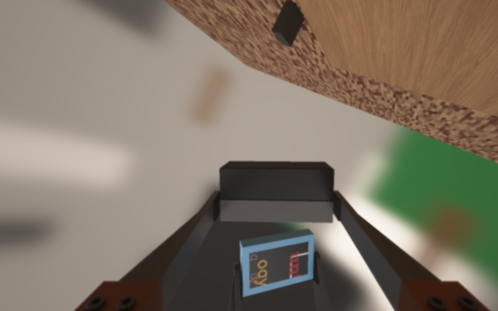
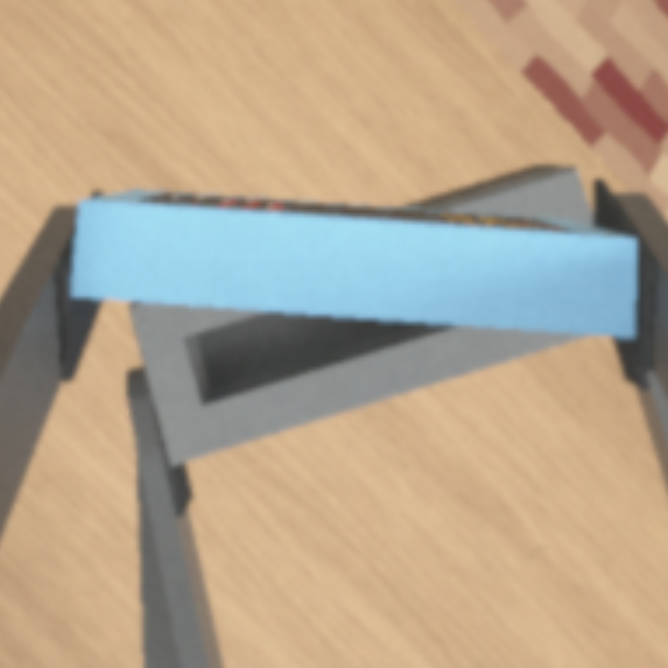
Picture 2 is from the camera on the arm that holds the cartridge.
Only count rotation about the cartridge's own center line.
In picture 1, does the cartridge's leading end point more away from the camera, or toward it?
Toward

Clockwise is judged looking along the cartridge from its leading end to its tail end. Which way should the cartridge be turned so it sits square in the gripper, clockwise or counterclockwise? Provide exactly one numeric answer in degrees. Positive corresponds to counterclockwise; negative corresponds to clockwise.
-5

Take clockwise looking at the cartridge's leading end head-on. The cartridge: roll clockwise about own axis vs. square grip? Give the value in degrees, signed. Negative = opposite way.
-5

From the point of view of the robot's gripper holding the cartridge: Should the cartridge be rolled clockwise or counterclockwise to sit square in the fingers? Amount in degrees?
Counterclockwise, 5°

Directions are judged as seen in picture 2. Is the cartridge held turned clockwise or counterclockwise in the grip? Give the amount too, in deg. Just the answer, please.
Clockwise, 5°
